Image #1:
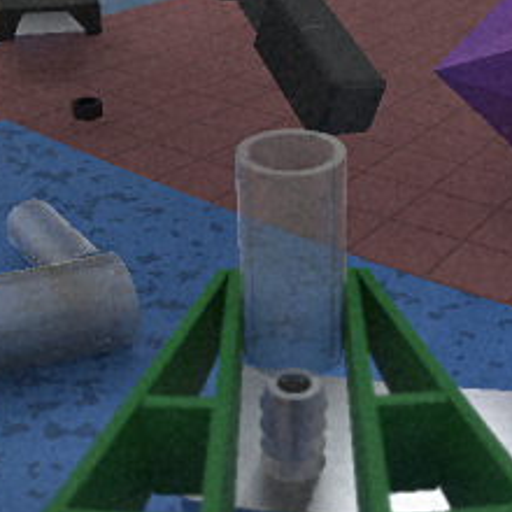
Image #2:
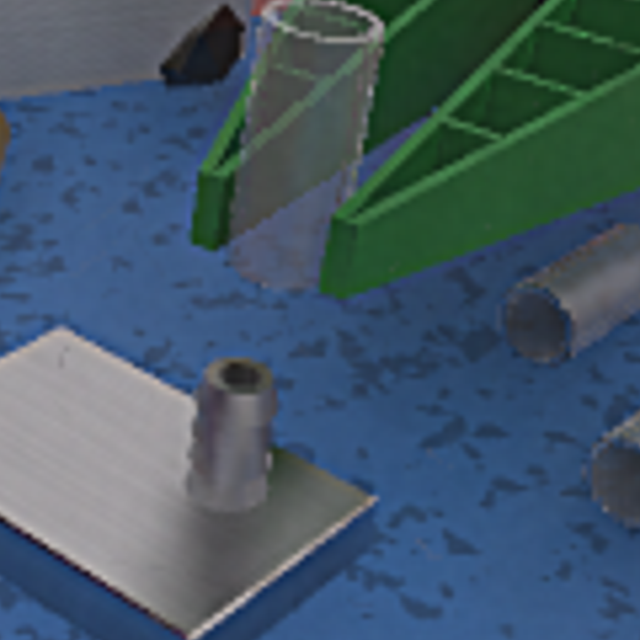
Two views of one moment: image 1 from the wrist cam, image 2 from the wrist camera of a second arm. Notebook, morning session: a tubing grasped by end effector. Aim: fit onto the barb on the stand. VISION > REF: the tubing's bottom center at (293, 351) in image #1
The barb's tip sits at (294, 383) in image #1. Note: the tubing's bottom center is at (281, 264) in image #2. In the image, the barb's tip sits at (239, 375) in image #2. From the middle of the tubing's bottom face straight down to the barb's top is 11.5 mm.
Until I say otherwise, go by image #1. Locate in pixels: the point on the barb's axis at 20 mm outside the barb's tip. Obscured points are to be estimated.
(295, 269)

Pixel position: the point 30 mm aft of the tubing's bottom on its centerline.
(290, 151)

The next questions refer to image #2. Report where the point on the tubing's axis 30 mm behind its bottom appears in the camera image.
(323, 19)

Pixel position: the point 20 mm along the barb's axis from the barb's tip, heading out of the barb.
(258, 224)

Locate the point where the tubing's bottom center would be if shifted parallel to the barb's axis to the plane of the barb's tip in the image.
(270, 347)

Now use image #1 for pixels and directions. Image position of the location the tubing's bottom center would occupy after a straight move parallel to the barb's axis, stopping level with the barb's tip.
(292, 415)

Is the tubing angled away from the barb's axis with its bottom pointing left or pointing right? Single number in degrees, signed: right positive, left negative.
1.3

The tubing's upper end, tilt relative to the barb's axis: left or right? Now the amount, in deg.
left, 1.3°

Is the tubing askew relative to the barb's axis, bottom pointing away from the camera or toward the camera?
away

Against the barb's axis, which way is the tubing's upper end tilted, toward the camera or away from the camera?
toward

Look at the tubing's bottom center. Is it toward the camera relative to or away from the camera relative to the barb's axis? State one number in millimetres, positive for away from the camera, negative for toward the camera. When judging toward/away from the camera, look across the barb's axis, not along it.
-7.6

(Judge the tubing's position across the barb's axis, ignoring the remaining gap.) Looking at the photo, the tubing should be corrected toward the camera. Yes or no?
No
